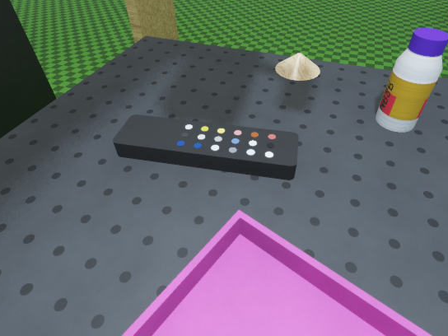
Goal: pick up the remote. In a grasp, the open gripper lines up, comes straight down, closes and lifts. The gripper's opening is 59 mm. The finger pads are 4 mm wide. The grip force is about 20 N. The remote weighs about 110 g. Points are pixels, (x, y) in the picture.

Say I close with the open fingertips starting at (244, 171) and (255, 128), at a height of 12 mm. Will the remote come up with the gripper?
Yes.
